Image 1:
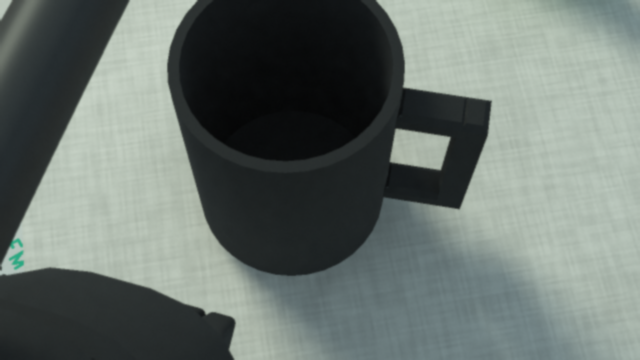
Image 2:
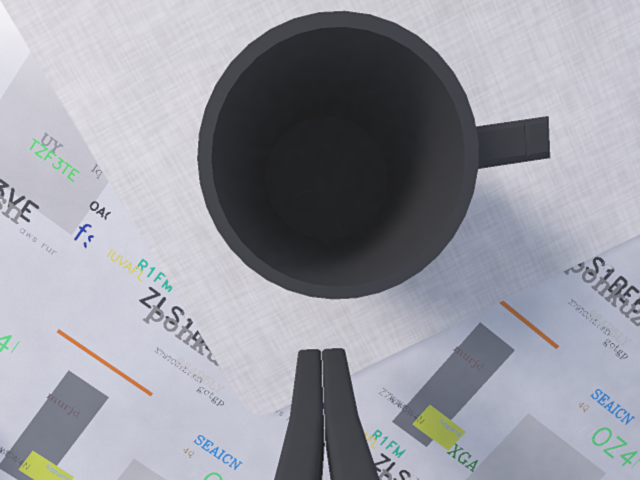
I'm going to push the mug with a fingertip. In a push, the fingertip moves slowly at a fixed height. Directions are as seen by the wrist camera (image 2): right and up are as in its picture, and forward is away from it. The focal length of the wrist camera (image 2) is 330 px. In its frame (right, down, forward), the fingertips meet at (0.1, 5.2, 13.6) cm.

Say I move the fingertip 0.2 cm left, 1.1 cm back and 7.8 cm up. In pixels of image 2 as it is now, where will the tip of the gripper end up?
(316, 170)

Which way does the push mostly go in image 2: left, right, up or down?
up

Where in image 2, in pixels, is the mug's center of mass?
(345, 173)

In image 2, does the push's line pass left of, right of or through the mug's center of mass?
Left of it

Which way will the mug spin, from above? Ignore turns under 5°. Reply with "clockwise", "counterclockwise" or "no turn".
clockwise
